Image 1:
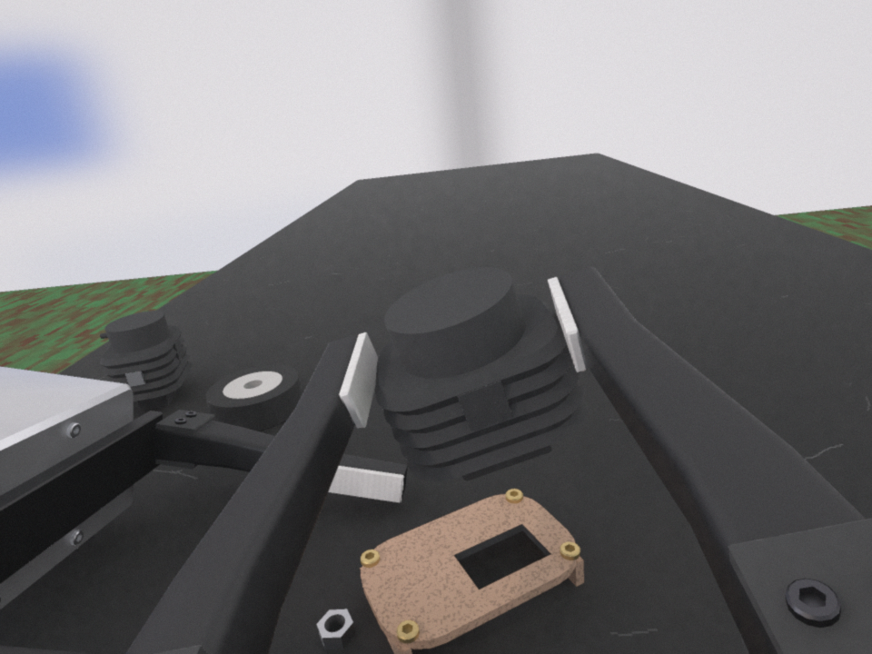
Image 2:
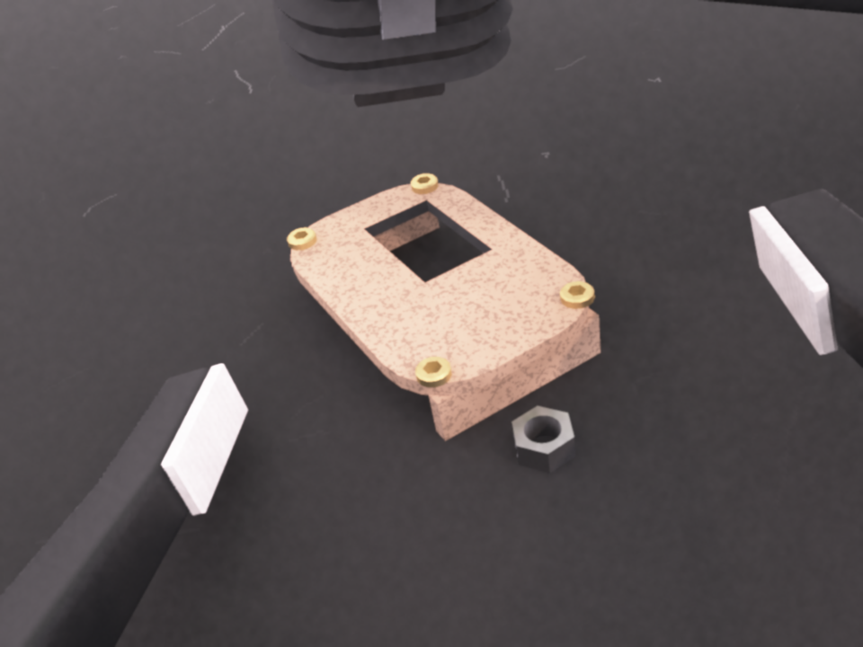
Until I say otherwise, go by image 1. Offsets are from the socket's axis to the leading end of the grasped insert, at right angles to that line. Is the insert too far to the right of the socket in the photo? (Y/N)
Y
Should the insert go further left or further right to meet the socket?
left
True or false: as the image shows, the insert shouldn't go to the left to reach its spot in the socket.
False
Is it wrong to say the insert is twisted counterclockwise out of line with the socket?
Yes
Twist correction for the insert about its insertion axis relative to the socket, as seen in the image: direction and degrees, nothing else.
counterclockwise 20°
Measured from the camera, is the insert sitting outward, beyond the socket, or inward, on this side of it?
Outward
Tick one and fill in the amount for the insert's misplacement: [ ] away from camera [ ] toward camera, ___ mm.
Away from camera, 1 mm
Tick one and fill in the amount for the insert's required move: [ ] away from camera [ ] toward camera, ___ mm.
Toward camera, 1 mm
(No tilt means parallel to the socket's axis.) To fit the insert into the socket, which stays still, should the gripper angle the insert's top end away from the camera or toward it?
Angle the top end 7 degrees away from the camera.
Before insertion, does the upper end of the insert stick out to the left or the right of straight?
left
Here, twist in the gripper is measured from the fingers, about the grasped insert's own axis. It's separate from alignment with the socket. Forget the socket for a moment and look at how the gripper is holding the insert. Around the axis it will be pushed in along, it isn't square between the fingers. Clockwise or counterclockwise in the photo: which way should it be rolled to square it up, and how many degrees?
clockwise, 9 degrees
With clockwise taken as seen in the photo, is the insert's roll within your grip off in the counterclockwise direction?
Yes
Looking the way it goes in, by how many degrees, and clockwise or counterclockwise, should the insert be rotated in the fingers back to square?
It should be rotated 9° clockwise back to square.
